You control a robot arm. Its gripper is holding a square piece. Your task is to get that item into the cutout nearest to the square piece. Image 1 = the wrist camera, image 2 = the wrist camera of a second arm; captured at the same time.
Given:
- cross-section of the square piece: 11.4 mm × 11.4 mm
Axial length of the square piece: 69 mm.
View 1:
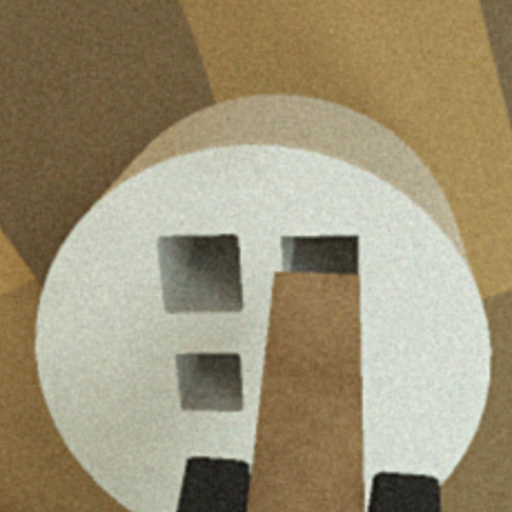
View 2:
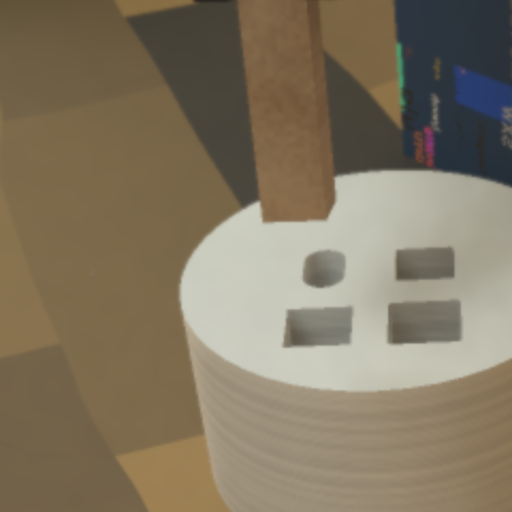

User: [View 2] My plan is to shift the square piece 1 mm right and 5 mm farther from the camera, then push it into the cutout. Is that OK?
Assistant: No. Tilt the square piece's rear end 12° closer to the camera, pivoting on its tip. Twist it 5° counterclockwise, as seen from its rear end. Then make that move, and slide it straight in.

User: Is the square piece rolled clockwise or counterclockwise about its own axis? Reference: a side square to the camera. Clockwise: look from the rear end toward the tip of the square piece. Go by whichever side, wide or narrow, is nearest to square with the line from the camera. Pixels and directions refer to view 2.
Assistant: clockwise
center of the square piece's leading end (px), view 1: (314, 308)
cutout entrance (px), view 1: (320, 272)
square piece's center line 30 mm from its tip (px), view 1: (306, 464)
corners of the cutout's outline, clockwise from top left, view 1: (280, 236), (359, 234), (358, 308), (283, 309)
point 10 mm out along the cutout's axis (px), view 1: (318, 295)
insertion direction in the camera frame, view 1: [0.12, -0.51, 0.85]
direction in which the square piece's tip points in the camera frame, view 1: [0.10, -0.67, 0.73]
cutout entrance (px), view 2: (318, 326)
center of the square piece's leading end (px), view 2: (300, 211)
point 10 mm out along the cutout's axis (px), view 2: (313, 282)
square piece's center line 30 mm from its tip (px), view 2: (282, 38)
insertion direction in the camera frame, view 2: [0.08, 0.77, 0.64]
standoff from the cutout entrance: 28 mm
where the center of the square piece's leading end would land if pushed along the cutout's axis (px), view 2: (315, 343)
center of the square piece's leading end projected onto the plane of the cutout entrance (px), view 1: (321, 241)

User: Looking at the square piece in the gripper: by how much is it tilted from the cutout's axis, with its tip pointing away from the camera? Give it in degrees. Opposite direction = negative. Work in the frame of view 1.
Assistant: -12

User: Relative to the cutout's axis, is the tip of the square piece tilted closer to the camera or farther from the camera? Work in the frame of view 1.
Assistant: closer
